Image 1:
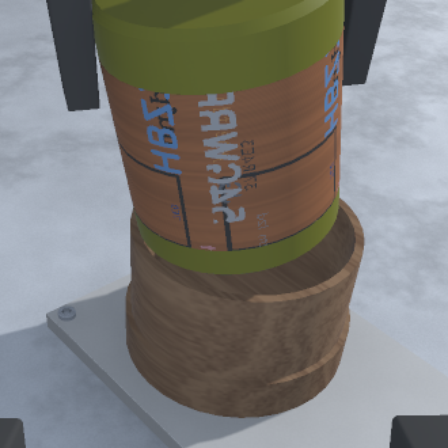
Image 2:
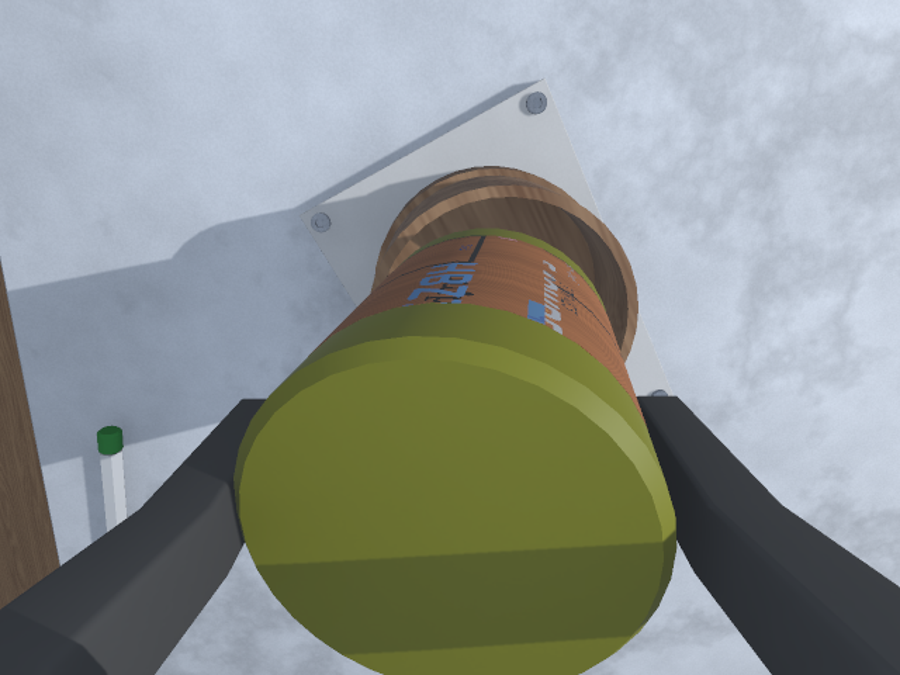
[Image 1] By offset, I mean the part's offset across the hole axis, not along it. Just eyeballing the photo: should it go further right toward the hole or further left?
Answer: It should go further right.
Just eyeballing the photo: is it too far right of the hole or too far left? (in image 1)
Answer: It's too far left.
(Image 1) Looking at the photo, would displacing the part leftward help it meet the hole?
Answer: No
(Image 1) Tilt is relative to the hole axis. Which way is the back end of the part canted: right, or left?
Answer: It's canted left.
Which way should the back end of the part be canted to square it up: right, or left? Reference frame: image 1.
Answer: It should be canted right.
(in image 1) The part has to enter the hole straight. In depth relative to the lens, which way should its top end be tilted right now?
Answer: Away from the lens
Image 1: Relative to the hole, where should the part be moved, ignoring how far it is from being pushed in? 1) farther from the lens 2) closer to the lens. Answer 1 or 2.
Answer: 1
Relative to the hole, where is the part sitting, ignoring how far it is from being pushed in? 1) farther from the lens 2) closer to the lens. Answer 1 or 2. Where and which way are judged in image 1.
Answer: 2
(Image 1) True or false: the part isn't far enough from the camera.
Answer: True
